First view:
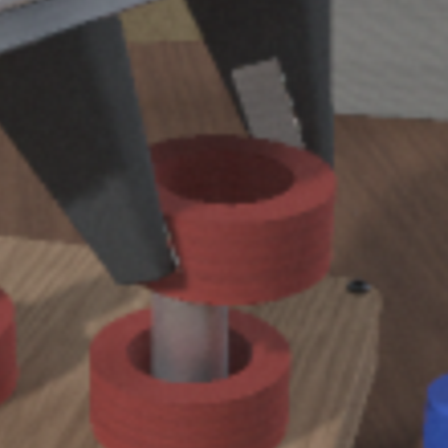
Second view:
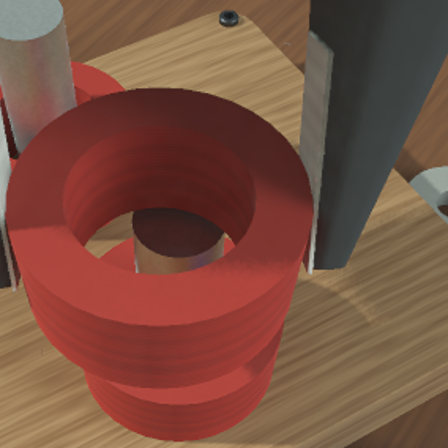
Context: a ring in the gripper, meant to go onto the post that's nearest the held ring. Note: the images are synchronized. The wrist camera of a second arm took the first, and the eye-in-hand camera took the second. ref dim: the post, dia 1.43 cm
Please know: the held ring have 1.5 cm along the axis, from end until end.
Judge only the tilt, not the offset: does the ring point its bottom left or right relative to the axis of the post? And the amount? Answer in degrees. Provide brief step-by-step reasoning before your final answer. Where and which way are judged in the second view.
Bottom at [160, 272]
10 mm back along its center line: [159, 225]
If it were straight, that would be at [158, 224]
The difference has a component of 0.9 px right
At about 7.64 px/mm, that's 0.9 / 7.64 = 0.1 mm
Its top leans asin(0.1 / 10) = 1° that way, so its bottom points left
So: Left, 1°
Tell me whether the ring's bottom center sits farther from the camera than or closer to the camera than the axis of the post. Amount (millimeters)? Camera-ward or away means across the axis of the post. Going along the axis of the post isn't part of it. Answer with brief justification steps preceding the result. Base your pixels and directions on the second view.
The second view: bottom at [160, 272], post at [179, 220]
The first view: bottom at [222, 255], post at [191, 237]
Let g be the gap along the axis, d the offset away from the second view's camera, and s the offset to the right in the second view
s ≈ -2.9 mm
In the second view it looks -7.2 mm out along the axis: 0.66 g + 0.75 d + 0.01 s = -7.2
In the first view it looks 5.6 mm across the axis (right is positive): -0.72 d + 0.69 s = 5.6
Solving: g = 1.1 mm, d = -10.6 mm
So: Closer, 10.6 mm
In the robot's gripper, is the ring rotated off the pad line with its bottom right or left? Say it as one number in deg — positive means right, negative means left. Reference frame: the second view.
-1
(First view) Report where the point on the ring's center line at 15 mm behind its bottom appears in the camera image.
[225, 177]
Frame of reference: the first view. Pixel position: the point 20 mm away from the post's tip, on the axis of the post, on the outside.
[192, 135]
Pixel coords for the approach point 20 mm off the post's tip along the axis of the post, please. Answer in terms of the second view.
[179, 110]
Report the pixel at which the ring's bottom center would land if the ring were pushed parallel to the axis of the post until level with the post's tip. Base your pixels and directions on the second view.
[160, 276]
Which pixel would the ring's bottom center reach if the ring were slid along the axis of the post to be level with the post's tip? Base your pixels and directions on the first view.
[222, 260]
